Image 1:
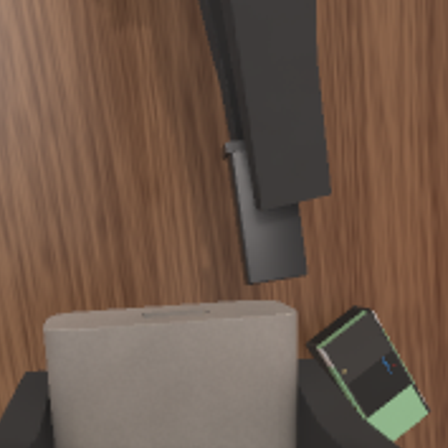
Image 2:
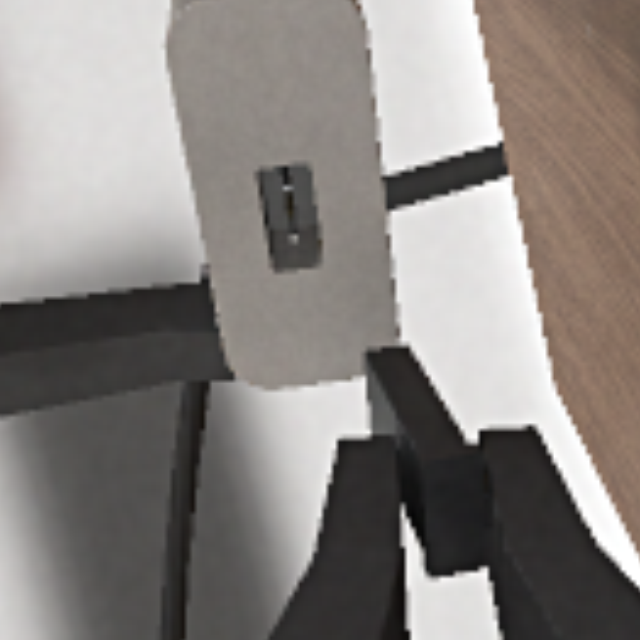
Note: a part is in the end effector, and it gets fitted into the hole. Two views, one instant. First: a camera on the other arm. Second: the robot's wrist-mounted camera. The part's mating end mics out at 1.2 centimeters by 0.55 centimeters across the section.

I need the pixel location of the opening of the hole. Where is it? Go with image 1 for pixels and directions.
[175, 313]
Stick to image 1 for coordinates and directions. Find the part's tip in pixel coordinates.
[275, 280]
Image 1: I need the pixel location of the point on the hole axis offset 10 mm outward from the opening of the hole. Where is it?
[173, 259]
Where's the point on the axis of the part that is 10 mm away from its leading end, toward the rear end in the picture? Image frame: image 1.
[268, 230]
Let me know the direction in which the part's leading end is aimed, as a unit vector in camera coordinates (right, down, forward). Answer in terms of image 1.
[0.16, 0.98, 0.10]
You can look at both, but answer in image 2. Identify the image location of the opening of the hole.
[290, 219]
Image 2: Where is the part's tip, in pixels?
[389, 392]
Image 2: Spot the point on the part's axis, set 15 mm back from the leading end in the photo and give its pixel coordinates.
[422, 455]
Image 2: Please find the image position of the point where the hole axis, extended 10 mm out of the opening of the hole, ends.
[294, 260]
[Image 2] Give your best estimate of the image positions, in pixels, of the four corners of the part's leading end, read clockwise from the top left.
[362, 350], [409, 342], [415, 433], [370, 441]
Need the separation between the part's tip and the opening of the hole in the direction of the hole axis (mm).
4
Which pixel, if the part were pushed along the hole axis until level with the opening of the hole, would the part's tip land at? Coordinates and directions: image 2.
[386, 375]
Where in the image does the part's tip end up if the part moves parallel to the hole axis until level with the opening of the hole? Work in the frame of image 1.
[275, 299]
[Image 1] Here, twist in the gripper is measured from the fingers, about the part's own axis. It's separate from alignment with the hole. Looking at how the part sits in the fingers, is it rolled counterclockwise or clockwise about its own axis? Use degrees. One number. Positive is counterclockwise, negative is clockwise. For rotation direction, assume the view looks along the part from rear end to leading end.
1
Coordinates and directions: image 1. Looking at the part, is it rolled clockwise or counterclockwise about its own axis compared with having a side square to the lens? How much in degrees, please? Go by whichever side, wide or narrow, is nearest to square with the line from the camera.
13° counterclockwise
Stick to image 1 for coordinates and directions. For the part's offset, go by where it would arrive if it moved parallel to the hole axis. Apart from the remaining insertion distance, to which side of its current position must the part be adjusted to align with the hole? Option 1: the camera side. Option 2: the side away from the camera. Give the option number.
1
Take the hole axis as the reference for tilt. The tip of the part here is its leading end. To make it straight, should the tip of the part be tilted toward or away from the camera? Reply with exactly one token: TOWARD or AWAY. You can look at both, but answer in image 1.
AWAY
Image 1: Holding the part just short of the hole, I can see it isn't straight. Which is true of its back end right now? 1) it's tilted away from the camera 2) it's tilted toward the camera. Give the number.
1
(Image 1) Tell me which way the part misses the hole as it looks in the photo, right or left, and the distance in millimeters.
Right, 19 millimeters
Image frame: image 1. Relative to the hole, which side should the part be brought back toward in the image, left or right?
Left
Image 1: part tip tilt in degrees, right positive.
7
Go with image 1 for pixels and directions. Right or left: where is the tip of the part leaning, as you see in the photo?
right
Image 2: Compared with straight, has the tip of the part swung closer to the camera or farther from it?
farther
